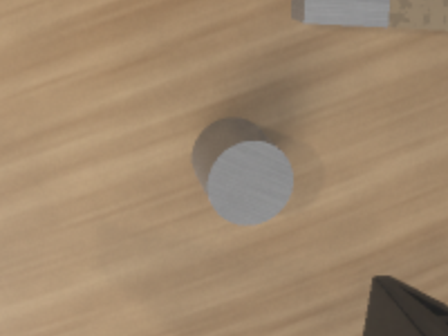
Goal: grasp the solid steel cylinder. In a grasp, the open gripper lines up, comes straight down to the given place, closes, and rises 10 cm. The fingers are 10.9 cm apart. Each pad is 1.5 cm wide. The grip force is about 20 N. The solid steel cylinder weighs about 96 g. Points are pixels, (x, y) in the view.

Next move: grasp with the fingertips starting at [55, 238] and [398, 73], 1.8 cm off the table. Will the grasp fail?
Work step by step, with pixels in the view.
Way in: clear.
The fingers overlap it by 0.9 cm from their tips.
Width at the pads: 2.3 cm
Once gripped, the pads press on it head-on.
Weight: about 96 g
Center of mass: [240, 169], 0.6 cm horizontally from the middle of where it's gripped
The pads can hold that.
Answer: No
